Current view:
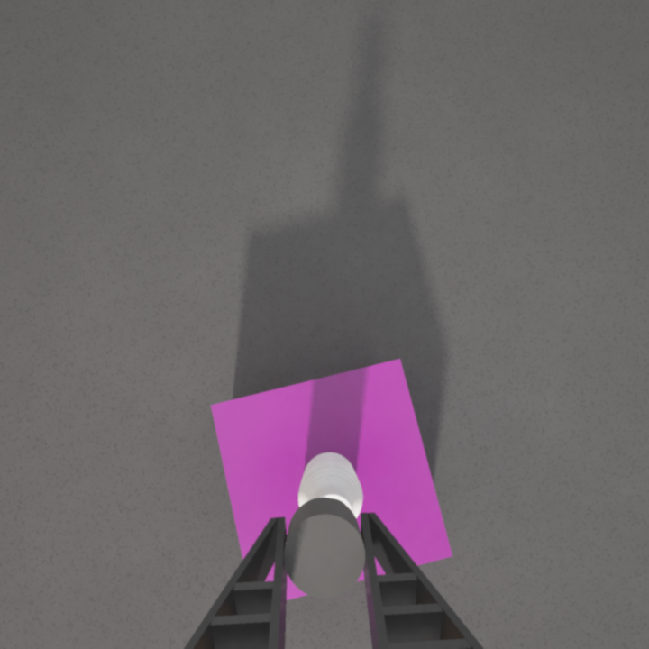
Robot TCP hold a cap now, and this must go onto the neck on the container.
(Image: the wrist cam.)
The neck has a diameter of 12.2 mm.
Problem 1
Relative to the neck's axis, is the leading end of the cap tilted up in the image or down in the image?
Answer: up
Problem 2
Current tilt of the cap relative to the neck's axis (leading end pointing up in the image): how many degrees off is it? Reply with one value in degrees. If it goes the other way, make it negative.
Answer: 4
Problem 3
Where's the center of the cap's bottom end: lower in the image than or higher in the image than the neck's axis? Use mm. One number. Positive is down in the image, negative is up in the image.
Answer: -1
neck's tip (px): (331, 517)
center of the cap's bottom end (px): (323, 533)
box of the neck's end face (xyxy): [309, 494, 354, 541]
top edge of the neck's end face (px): (331, 494)
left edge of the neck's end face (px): (309, 517)
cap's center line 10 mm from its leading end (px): (324, 549)
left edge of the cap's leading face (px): (288, 533)
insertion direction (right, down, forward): [-0.01, 0.15, 0.99]
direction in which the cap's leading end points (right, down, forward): [-0.03, 0.08, 1.00]
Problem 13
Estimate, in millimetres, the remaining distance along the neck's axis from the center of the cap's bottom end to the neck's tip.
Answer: Can't tell exactly from nearly end-on: about 8 to 23 mm. A look from the side would help.
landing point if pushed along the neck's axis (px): (323, 515)
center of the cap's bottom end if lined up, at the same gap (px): (333, 536)
